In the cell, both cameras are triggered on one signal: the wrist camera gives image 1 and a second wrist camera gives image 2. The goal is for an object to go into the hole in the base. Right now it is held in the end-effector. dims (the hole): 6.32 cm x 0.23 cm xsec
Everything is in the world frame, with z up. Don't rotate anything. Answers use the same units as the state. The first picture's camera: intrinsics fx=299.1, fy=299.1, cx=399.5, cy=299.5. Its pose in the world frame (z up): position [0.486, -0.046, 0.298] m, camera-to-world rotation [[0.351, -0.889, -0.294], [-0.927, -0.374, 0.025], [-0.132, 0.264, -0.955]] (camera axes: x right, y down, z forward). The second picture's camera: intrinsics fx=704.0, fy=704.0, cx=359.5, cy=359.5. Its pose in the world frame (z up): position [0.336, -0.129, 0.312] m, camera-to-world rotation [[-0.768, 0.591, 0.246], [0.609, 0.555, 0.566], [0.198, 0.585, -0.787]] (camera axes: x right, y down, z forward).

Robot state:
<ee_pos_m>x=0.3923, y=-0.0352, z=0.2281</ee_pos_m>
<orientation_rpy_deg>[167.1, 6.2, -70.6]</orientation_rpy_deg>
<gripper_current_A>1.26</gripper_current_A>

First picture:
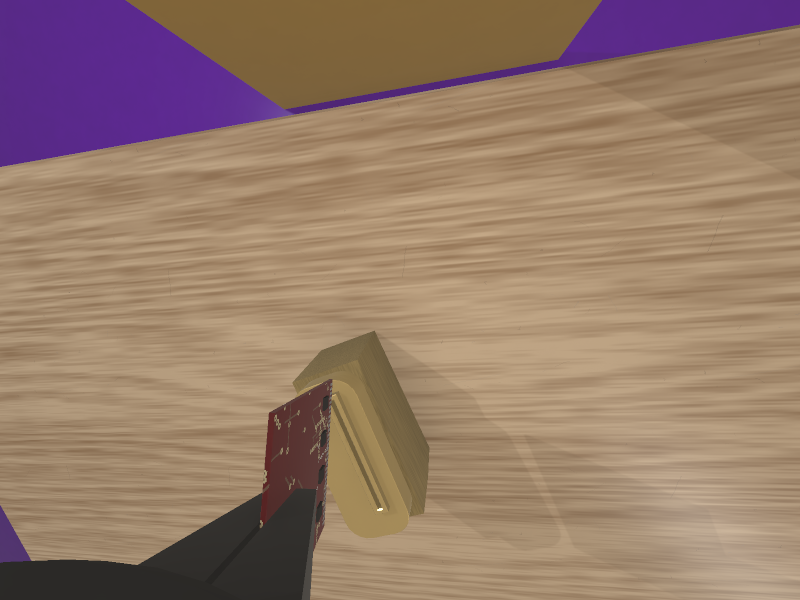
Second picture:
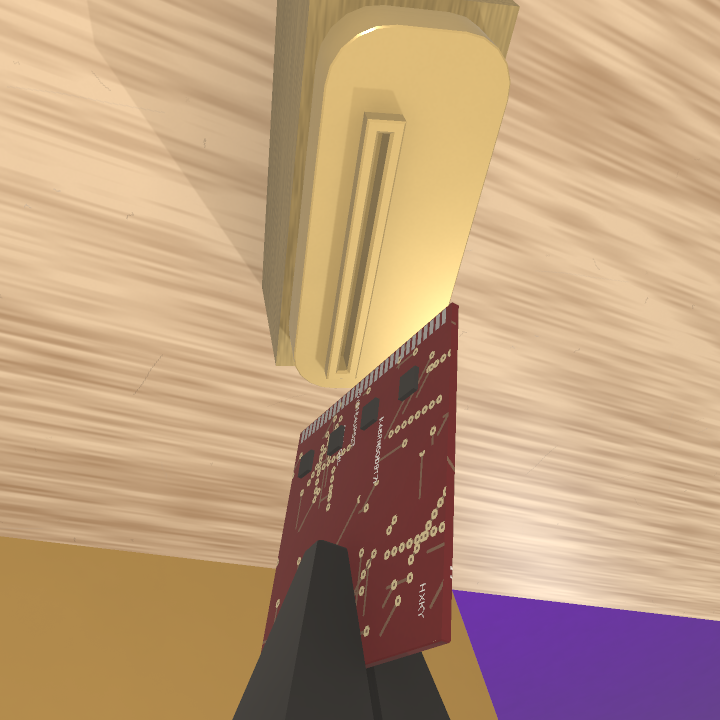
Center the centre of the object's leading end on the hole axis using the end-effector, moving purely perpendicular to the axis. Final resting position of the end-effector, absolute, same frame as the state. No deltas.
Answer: x=0.3808, y=-0.0477, z=0.2299

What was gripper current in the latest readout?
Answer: 1.26 A
